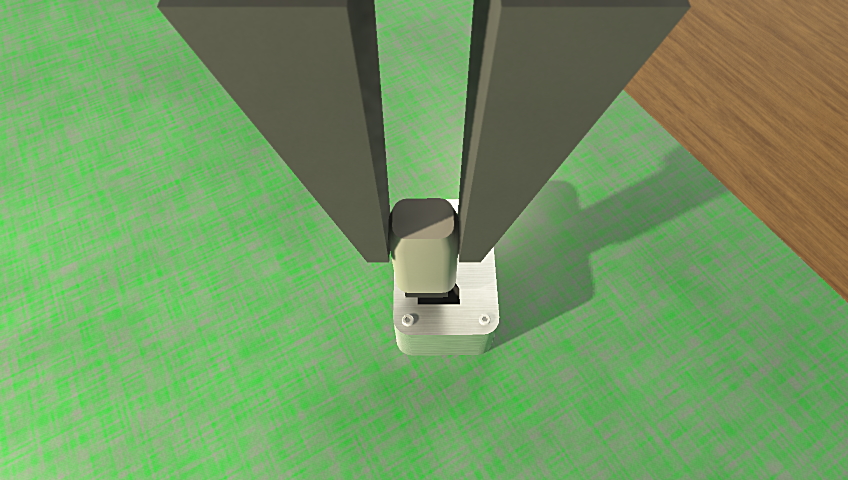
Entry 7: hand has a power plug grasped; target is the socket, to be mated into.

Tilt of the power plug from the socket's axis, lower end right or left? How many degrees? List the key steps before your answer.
Lower end at (426, 284)
30 mm back along its center line: (424, 248)
If it were straight, that would be at (426, 244)
The difference has a component of 1.6 px left
At about 3.15 px/mm, that's 1.6 / 3.15 = 0.5 mm
Its tail end leans asin(0.5 / 30) = 1° that way, so its lower end points right
Final answer: Right, 1 degree
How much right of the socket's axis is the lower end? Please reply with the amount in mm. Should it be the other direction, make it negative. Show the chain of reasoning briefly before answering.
Lower end at (426, 284), socket at (438, 291)
Gap along the axis ≈ 6.6 mm
Pushed straight in, it lands at (426, 291)
Its miss has a component of 11.8 px left
Scale that way ≈ 2.65 px/mm
Offset = 11.8 / 2.65 = 4.5 mm
Final answer: -4.5
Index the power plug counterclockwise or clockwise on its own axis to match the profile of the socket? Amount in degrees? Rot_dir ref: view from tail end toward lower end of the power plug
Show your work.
Across its lower end, its midline runs from (405, 284) to (447, 284)
Matched to the socket, that would run from (405, 284) to (447, 284)
So it's rolled about 0°
Final answer: 0 degrees
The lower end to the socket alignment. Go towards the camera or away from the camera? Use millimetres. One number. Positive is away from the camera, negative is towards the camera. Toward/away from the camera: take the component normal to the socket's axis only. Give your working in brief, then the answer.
Lower end at (426, 284), socket at (438, 291)
Gap along the axis ≈ 6.6 mm
Pushed straight in, it lands at (426, 291)
Its miss has a component of 0.5 px towards the camera
Scale that way ≈ 2.42 px/mm
Offset = 0.5 / 2.42 = 0.2 mm
Final answer: 0.2
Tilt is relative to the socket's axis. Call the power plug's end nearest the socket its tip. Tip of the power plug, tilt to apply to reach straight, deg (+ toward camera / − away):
3°
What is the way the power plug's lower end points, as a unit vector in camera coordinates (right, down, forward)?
[0.03, 0.45, 0.89]
